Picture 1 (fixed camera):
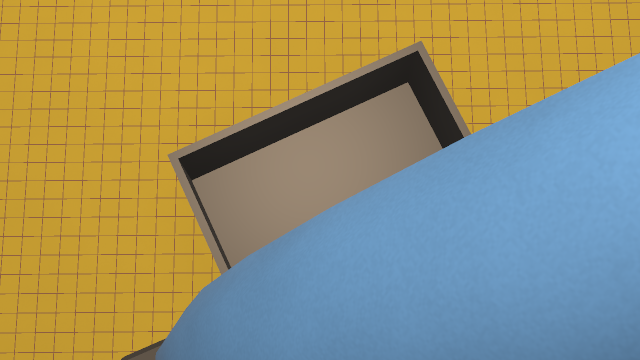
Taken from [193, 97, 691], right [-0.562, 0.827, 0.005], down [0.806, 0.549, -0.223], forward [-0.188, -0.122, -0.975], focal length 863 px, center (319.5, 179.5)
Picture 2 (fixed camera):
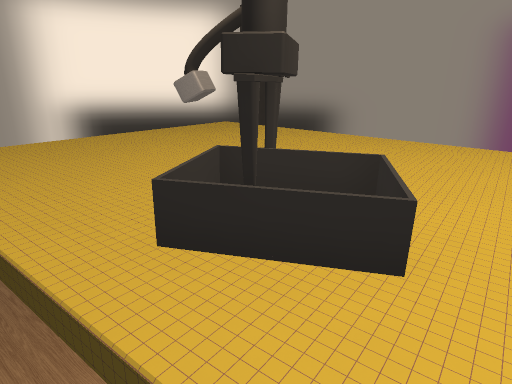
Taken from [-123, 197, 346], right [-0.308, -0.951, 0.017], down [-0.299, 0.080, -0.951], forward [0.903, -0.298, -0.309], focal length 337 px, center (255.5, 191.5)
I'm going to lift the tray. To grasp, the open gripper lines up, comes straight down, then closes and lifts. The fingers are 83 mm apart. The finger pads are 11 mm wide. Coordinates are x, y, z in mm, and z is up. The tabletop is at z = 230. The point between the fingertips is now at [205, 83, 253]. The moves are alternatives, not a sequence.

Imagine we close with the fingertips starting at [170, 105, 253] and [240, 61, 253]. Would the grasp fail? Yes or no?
No

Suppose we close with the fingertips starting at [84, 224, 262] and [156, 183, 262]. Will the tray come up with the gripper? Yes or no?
No

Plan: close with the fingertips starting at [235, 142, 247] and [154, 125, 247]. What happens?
It swings in the fingers, since they grip too far from its center of mass.
